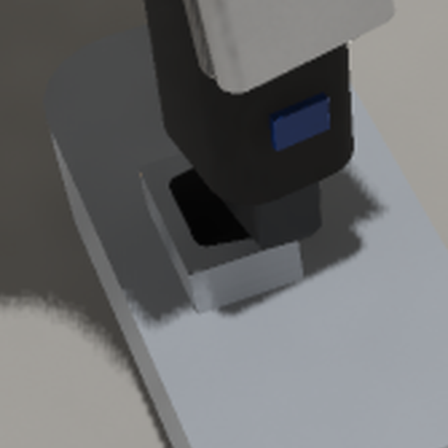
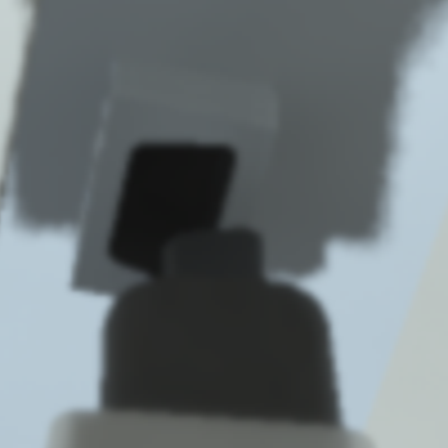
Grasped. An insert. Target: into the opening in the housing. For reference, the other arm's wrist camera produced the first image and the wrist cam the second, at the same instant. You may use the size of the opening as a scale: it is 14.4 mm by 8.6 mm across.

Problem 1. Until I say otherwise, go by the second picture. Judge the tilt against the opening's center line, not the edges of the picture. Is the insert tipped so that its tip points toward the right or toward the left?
Its tip points toward the left.

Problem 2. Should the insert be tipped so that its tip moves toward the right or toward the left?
Its tip should move toward the right.

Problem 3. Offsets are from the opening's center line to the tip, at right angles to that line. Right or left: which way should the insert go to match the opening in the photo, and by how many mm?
Left, 3 mm

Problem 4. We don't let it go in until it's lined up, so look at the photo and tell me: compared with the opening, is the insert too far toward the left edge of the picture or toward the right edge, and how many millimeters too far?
Toward the right edge, 3 mm

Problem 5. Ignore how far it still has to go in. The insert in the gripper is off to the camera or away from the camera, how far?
Away from the camera, 6 mm.

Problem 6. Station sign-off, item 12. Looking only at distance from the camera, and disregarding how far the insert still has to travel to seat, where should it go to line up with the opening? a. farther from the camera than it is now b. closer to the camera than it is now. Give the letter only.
b

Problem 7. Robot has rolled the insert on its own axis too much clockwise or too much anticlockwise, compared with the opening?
anticlockwise
